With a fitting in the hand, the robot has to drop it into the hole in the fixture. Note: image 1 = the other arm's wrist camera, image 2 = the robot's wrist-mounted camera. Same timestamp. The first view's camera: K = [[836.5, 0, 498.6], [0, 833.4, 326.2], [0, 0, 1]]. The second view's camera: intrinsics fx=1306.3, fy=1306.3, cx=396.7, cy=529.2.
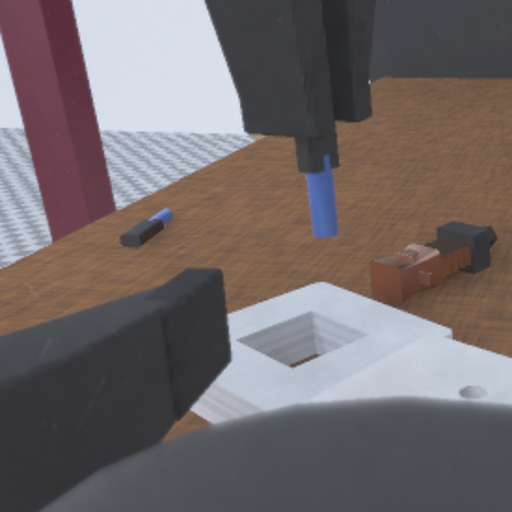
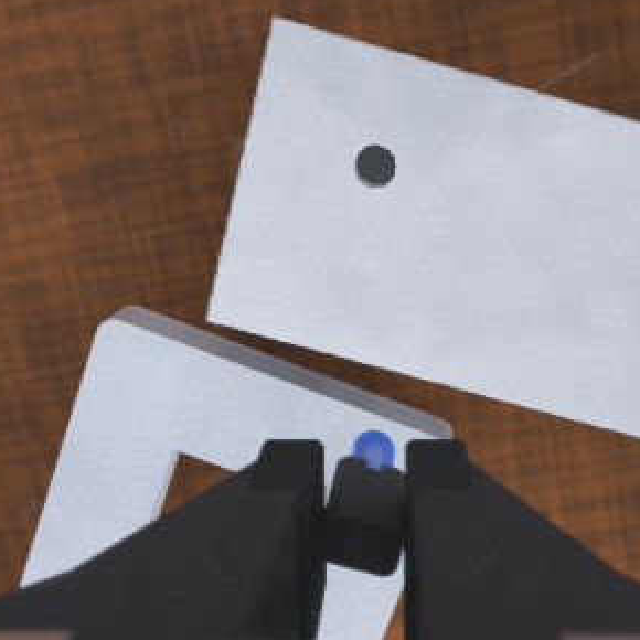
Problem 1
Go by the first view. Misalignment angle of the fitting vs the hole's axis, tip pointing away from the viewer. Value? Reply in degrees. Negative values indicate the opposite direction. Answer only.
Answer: 0
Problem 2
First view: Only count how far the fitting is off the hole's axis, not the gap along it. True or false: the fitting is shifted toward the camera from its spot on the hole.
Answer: False
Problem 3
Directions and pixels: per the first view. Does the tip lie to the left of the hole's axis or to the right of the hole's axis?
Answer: Left
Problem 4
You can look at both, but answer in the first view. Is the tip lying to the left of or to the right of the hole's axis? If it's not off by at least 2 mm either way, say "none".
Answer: Left
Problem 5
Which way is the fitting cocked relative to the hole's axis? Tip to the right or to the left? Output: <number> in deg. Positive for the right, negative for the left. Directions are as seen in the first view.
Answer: 0
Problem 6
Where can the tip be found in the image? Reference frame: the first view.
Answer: [325, 234]
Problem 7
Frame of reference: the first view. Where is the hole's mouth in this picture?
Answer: [472, 392]
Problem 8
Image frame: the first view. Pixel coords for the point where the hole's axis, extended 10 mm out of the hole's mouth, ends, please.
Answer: [471, 350]
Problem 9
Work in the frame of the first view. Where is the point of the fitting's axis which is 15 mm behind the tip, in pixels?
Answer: [318, 163]
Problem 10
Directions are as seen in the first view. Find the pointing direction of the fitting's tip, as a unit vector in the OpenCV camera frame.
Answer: [0.01, 0.91, 0.42]
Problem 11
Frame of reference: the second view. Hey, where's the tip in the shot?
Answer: [373, 450]
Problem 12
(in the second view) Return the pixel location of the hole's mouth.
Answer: [374, 166]
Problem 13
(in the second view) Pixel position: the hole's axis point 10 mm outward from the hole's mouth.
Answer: [372, 170]
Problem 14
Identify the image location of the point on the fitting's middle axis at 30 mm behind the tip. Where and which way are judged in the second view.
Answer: [362, 528]
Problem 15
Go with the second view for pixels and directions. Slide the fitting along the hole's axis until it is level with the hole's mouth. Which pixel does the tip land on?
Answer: [381, 392]
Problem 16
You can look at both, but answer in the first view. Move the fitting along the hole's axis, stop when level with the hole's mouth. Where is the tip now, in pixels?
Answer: [340, 371]
